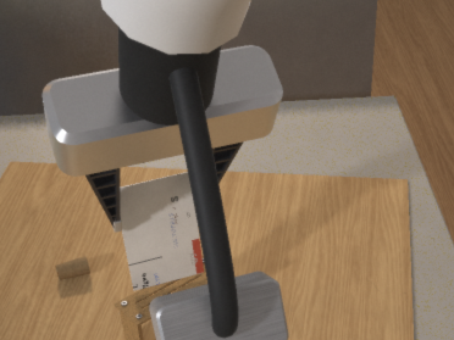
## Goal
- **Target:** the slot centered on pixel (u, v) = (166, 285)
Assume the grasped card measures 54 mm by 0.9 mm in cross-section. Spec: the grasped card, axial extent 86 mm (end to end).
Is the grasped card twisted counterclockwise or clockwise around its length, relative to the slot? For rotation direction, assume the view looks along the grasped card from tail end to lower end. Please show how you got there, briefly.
Across its lower end, its midline runs from (135, 290) to (202, 272)
Matched to the slot, that would run from (140, 296) to (196, 267)
So it's rolled about 21° clockwise
=> Clockwise
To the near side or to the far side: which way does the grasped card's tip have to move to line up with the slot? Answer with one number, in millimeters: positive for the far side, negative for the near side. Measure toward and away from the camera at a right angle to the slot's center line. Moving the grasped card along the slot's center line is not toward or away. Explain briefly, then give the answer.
Lower end at (169, 281), slot at (166, 285)
Gap along the axis ≈ 2.6 mm
Pushed straight in, it lands at (169, 284)
Its miss has a component of 1.5 px to the far side
Scale that way ≈ 0.88 px/mm
Offset = 1.5 / 0.88 = 1.7 mm
=> -1.7
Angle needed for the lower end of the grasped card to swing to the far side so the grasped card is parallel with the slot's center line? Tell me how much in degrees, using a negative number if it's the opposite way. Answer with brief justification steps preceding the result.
If it were straight, the grasped card would be seen about 49° from end-on
It's seen about 55° from end-on
Its tail end leans 55 - 49 = 6° to the far side, so its lower end points to the near side
=> 6
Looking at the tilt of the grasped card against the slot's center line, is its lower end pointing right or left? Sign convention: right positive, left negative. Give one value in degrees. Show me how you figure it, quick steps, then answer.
Lower end at (169, 281)
50 mm back along its center line: (159, 224)
If it were straight, that would be at (162, 228)
The difference has a component of 2.3 px left
At about 1.43 px/mm, that's 2.3 / 1.43 = 1.6 mm
Its tail end leans asin(1.6 / 50) = 2° that way, so its lower end points right
=> 2
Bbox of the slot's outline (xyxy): [136, 270, 195, 302]
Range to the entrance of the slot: 63.9 cm
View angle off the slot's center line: 49 degrees
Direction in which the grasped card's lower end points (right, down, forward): [0.05, 0.81, 0.58]
